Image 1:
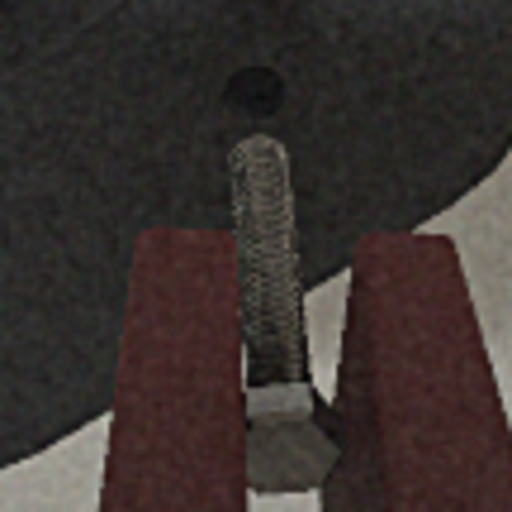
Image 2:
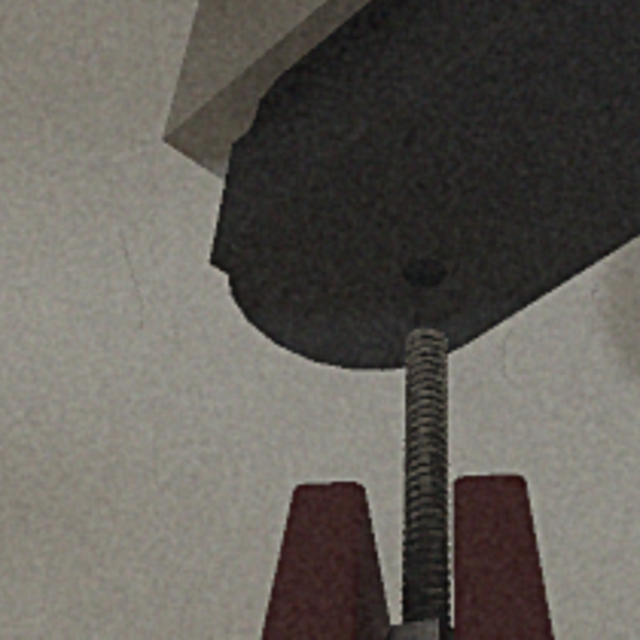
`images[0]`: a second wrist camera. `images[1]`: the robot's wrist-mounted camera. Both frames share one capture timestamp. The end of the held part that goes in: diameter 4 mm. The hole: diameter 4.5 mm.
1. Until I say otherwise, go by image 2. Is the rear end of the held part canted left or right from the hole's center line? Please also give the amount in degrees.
0°
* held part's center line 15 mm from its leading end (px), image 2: (426, 489)
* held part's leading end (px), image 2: (426, 339)
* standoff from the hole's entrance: 8.0 mm
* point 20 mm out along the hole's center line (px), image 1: (270, 263)
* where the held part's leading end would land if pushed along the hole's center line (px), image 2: (426, 272)
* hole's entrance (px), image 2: (424, 273)
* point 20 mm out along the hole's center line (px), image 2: (424, 456)
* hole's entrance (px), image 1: (255, 93)
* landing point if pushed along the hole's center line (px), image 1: (252, 95)
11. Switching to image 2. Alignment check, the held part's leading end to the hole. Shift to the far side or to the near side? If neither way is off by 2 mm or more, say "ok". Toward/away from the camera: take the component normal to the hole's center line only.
ok
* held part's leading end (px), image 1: (258, 158)
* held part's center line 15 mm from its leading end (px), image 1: (270, 294)
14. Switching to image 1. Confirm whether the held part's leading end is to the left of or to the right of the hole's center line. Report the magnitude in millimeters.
0.2 mm left
